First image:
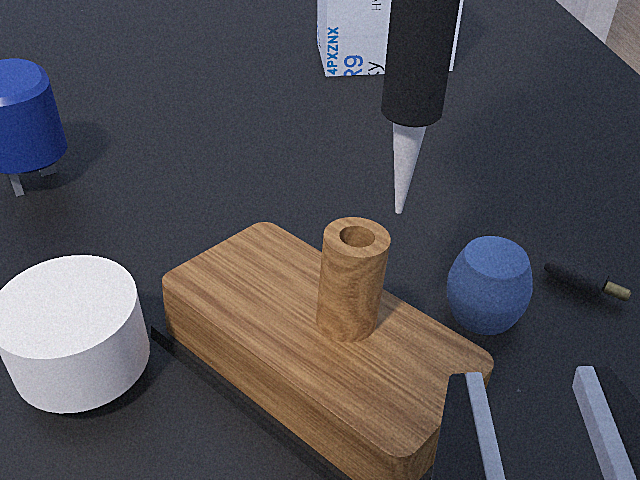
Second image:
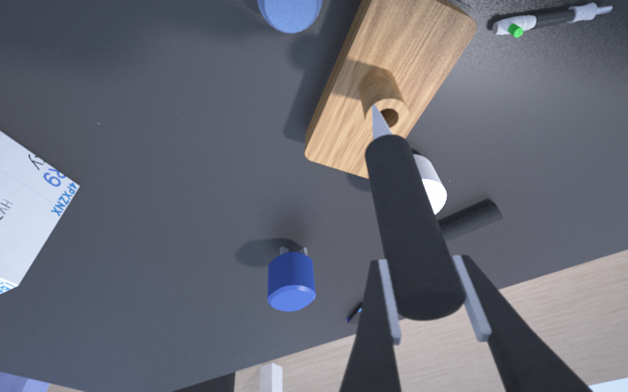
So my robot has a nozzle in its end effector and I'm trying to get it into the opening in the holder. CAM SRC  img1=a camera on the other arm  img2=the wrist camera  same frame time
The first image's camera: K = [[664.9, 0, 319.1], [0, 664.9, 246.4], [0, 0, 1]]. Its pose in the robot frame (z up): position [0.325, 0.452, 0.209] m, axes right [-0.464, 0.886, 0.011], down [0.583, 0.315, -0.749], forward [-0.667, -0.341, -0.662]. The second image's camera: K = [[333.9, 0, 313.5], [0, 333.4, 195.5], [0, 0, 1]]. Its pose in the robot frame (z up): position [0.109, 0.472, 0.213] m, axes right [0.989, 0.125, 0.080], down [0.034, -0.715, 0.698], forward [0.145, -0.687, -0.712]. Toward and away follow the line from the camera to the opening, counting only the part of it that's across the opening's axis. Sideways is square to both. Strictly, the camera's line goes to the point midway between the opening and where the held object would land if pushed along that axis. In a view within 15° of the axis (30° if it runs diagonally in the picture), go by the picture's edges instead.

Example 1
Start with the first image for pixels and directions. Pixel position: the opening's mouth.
(357, 236)

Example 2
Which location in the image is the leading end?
(398, 211)

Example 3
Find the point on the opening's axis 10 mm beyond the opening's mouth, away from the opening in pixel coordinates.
(360, 211)

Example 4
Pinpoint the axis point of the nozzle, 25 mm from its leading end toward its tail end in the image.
(407, 145)

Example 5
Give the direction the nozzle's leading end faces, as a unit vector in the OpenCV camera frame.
[-0.03, 0.79, 0.61]

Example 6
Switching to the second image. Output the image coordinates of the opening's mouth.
(387, 118)

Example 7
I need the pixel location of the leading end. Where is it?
(374, 106)

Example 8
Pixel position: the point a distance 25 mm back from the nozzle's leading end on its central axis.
(382, 136)

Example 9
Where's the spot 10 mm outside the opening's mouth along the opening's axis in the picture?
(390, 129)

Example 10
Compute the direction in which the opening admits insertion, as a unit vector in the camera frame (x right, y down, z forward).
[0.00, -0.68, 0.74]

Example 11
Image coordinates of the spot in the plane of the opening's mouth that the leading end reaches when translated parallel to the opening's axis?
(372, 99)

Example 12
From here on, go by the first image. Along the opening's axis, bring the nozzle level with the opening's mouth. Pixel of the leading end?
(395, 230)

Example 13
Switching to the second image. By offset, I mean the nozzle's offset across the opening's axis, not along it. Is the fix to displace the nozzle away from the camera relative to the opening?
Yes

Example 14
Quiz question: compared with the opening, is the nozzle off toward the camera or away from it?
Toward it

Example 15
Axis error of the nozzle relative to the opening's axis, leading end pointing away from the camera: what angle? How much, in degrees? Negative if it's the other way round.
-2

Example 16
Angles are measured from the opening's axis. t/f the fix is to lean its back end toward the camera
true
